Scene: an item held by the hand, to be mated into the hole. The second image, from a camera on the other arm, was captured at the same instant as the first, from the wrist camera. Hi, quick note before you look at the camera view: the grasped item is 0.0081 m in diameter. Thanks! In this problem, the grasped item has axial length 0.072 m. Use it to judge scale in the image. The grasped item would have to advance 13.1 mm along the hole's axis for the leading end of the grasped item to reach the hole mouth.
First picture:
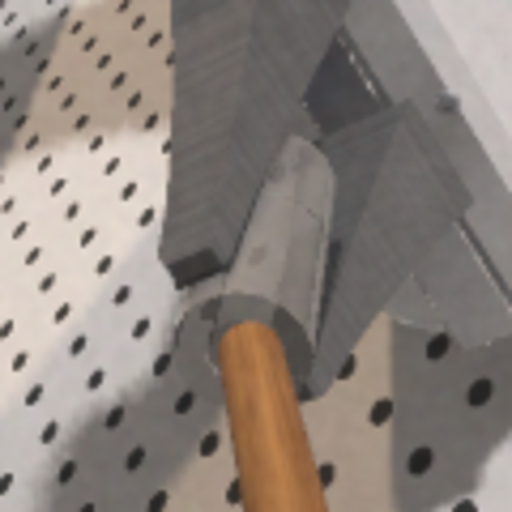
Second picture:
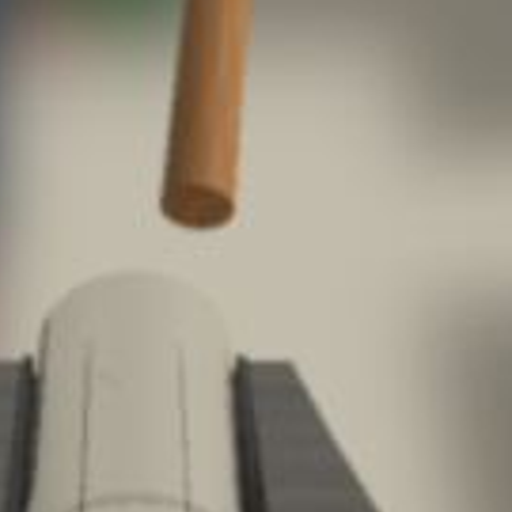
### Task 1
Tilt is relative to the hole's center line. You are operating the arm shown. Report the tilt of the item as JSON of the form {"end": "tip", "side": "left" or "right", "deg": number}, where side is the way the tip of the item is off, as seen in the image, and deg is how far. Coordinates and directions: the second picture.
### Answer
{"end": "tip", "side": "left", "deg": 7}

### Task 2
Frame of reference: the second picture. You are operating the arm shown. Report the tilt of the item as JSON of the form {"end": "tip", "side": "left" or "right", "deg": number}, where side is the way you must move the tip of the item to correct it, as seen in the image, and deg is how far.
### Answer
{"end": "tip", "side": "right", "deg": 7}

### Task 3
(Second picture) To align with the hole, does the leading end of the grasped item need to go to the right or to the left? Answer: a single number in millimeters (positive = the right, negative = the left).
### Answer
-7.0

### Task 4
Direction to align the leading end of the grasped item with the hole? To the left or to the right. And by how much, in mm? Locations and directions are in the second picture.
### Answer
7.0 mm left

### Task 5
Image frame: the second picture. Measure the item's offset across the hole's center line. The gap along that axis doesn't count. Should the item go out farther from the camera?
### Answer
Yes

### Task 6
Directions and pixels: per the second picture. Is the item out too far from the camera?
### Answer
No

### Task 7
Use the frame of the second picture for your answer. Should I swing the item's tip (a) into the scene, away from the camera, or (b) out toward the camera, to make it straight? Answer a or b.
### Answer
b
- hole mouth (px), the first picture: [241, 353]
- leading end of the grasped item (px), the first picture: [250, 353]
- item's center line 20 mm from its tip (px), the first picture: [264, 418]
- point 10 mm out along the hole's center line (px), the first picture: [232, 399]
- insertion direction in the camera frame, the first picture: [0.09, -0.40, 0.91]
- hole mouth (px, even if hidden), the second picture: [134, 347]
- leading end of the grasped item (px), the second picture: [196, 207]
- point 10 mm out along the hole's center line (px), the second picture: [134, 281]
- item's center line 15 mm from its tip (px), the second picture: [206, 101]
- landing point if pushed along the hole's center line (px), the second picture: [202, 289]
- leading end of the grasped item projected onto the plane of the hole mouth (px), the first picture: [261, 294]
